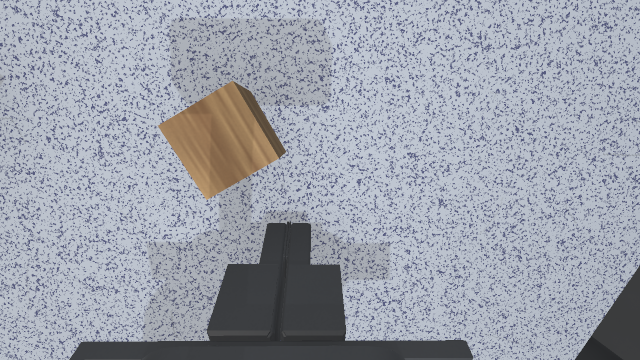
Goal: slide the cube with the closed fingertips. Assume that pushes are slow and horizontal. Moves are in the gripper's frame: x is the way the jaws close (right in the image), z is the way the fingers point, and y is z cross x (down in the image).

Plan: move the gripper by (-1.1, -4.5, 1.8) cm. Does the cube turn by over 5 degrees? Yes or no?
Yes

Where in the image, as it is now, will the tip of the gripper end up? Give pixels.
(265, 135)

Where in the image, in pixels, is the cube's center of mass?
(230, 140)

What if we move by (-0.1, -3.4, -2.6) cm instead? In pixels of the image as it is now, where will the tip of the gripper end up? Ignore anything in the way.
(277, 220)

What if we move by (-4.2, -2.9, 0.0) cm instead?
(184, 188)
